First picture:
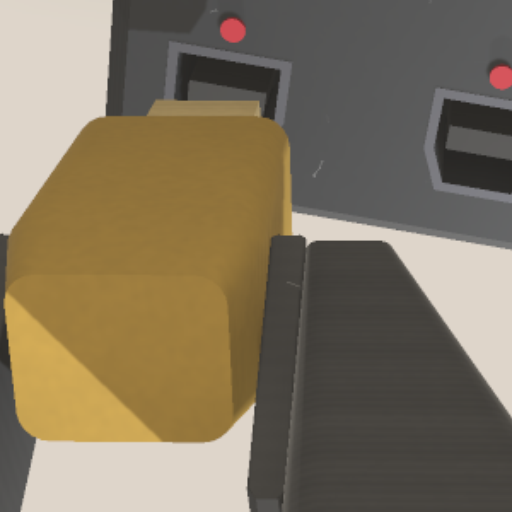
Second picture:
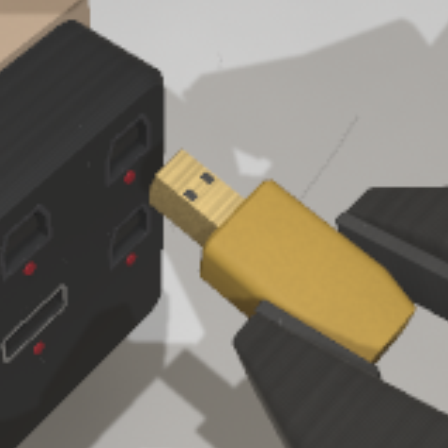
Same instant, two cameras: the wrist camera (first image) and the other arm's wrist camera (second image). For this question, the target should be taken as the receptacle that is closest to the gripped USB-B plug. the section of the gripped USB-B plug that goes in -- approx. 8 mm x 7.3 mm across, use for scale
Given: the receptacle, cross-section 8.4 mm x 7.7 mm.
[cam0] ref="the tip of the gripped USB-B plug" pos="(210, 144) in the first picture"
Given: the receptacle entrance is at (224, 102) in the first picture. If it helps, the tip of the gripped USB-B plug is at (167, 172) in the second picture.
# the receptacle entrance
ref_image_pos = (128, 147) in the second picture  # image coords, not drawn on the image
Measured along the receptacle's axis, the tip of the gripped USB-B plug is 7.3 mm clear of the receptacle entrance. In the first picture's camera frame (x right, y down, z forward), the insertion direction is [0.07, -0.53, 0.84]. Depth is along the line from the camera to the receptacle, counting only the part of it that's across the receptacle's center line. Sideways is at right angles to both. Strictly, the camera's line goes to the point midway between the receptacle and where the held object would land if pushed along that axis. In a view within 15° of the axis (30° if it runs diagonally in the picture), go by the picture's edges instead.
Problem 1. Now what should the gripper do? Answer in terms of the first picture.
Tilt the gripped USB-B plug's rear end 10° away from the camera, pivoting on its tip. Twist it 10° clockwise, as seen from its rear end. Then slide it straight in.
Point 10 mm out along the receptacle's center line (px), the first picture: (204, 160)
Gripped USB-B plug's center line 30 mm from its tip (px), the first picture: (144, 303)
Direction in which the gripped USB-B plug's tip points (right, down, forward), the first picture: [0.03, -0.38, 0.92]
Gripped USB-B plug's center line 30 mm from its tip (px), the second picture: (337, 312)
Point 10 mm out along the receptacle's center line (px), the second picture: (182, 182)
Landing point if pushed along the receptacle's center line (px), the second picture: (128, 147)
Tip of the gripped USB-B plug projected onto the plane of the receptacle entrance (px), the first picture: (224, 103)
